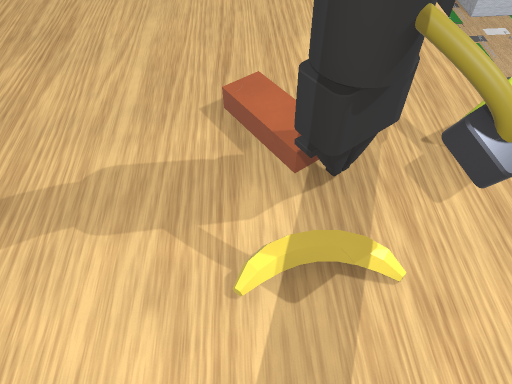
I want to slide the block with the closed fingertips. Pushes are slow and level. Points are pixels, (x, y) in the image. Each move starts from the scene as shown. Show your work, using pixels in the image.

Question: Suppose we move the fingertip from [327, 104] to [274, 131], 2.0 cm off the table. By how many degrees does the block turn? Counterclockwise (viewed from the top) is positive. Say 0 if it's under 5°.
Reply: Center of mass: [275, 118]
Looking along the push, its line passes 2.0 cm left of the center of mass.
Pushing on the left turns it clockwise.
Answer: -41

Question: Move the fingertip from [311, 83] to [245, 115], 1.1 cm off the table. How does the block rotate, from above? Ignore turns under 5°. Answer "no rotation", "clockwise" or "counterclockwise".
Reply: Center of mass: [275, 118]
Looking along the push, its line passes 2.5 cm right of the center of mass.
Pushing on the right turns it counterclockwise.
Answer: counterclockwise

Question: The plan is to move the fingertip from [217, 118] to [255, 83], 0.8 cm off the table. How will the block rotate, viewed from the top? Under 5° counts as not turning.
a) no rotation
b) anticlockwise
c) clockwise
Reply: Center of mass: [275, 118]
Looking along the push, its line passes 5.4 cm left of the center of mass.
Pushing on the left turns it clockwise.
Answer: c

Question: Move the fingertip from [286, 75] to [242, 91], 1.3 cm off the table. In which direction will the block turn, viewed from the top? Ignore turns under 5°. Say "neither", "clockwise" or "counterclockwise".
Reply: Center of mass: [275, 118]
Looking along the push, its line passes 5.7 cm right of the center of mass.
Pushing on the right turns it counterclockwise.
Answer: counterclockwise

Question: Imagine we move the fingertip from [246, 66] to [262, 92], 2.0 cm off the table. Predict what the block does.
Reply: Center of mass: [275, 118]
The line of the push goes through the center of mass.
That leaves almost no lever to turn it.
Answer: It slides along with almost no turn.

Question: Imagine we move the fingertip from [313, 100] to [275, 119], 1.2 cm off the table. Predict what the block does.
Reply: Center of mass: [275, 118]
The line of the push goes through the center of mass.
That leaves almost no lever to turn it.
Answer: It slides along with almost no turn.
